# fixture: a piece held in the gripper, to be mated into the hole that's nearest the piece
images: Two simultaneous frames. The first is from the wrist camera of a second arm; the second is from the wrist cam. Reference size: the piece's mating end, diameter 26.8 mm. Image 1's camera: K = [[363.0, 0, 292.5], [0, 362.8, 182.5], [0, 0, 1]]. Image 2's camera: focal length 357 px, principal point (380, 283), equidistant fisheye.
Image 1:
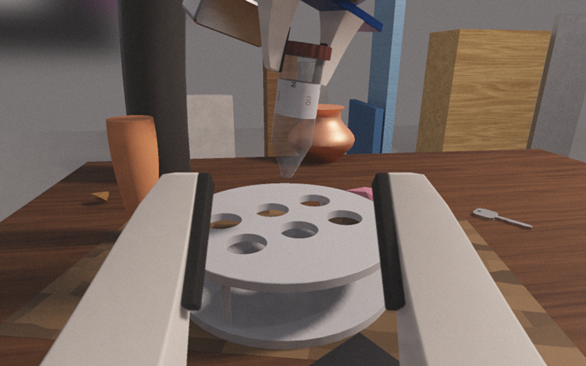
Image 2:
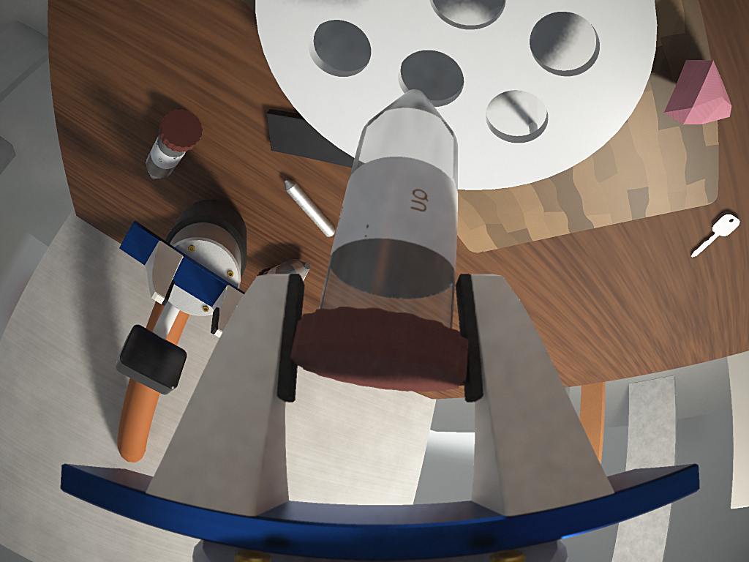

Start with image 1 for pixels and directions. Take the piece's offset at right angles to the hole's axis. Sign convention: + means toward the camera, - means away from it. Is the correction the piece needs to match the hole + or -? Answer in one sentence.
The correction is +.

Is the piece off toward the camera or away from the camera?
away from the camera

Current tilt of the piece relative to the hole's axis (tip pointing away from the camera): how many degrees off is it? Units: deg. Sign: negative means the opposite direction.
-1

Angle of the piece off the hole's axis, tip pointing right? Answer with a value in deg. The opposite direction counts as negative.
-7

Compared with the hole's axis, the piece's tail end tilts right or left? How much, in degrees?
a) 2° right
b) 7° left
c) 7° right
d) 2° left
c
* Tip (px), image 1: (286, 176)
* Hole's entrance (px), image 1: (298, 229)
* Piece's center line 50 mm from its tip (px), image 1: (296, 102)
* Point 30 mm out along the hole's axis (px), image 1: (299, 188)
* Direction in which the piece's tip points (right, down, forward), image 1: [-0.14, 0.94, 0.30]
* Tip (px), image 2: (415, 97)
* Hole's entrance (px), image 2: (430, 79)
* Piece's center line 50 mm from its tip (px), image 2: (398, 223)
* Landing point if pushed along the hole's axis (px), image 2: (430, 56)
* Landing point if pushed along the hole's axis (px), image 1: (286, 225)
